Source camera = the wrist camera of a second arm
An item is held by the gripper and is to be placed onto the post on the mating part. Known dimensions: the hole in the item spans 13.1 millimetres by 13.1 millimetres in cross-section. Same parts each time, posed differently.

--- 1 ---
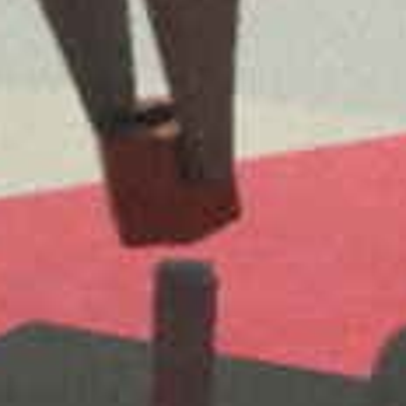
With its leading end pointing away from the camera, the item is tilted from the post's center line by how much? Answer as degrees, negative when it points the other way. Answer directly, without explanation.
+10
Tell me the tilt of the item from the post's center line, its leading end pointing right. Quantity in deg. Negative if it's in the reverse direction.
+12
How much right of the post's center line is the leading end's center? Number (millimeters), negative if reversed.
-2.5
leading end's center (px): [176, 221]
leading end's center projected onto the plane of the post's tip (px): [174, 263]
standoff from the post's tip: 9.0 mm

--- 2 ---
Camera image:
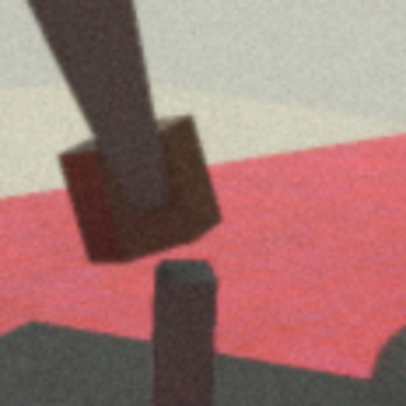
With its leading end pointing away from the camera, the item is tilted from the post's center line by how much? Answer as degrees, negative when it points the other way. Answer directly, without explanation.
-2
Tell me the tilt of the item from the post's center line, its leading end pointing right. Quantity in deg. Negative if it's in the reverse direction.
+19
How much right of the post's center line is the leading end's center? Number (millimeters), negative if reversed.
-6.5
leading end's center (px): [156, 242]
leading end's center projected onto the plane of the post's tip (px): [155, 263]
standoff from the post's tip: 4.7 mm

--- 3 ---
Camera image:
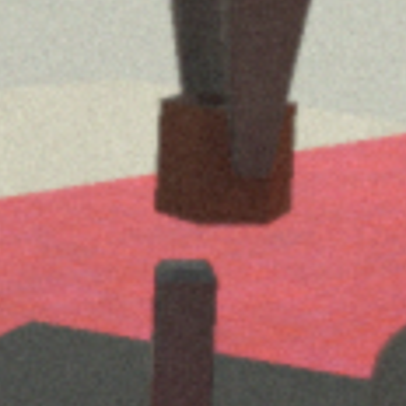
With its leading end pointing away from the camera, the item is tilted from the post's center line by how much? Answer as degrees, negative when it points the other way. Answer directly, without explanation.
0
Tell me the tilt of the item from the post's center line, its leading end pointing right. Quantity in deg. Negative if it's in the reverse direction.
0
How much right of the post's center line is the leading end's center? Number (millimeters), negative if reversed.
+7.3
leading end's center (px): [223, 212]
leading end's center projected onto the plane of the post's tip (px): [220, 264]
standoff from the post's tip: 11.4 mm

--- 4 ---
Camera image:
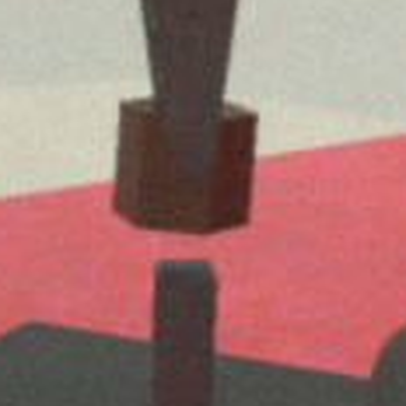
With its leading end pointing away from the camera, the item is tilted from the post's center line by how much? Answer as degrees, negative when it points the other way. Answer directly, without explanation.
+1
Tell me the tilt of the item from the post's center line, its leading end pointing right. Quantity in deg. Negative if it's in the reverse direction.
-2
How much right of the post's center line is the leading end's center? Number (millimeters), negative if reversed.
-1.8
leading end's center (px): [180, 218]
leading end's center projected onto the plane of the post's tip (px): [178, 263]
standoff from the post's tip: 9.8 mm

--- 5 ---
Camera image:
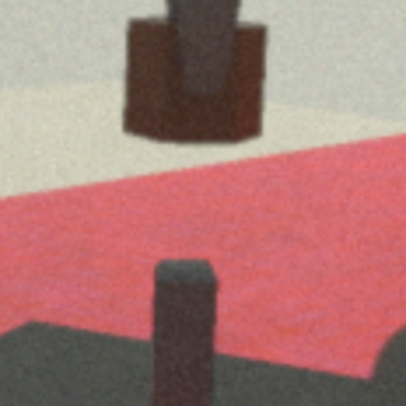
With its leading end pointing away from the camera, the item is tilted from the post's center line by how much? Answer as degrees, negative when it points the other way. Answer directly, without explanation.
0
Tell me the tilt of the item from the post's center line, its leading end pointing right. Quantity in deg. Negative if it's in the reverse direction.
0
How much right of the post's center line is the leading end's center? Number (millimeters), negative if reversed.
0.0
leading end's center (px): [192, 134]
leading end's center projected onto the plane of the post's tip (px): [186, 264]
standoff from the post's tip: 27.9 mm

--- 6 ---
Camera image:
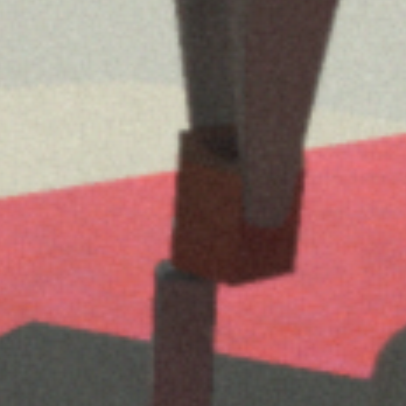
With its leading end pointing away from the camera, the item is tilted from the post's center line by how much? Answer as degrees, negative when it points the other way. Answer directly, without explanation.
+13
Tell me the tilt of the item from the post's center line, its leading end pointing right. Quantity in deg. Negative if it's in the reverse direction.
-2
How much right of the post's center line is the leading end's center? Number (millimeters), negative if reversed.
+9.4
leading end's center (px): [231, 254]
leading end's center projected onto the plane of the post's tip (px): [230, 273]
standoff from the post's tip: 4.1 mm

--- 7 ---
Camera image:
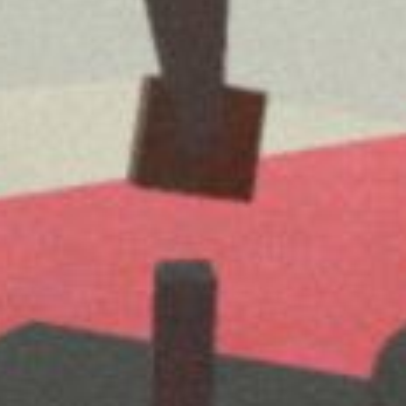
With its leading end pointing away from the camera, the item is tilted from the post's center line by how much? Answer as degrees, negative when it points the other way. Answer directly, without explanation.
-10
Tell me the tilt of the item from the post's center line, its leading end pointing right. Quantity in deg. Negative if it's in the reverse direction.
-6
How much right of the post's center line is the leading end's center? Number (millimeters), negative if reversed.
-0.4
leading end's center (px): [188, 193]
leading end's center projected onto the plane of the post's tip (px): [185, 256]
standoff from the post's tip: 13.9 mm

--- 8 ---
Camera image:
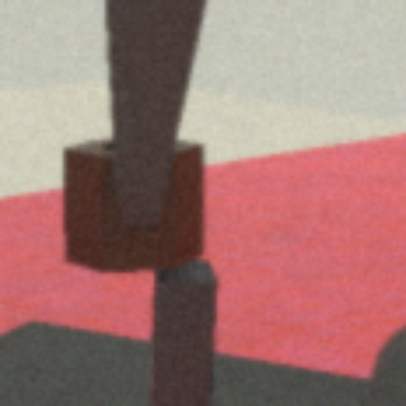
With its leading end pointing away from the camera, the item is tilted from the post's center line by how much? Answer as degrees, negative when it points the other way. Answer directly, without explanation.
-2
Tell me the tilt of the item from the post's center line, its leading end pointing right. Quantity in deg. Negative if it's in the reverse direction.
+3
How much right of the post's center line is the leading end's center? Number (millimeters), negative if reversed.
-10.8
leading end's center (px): [135, 258]
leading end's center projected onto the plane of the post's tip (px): [135, 263]
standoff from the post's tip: 1.0 mm
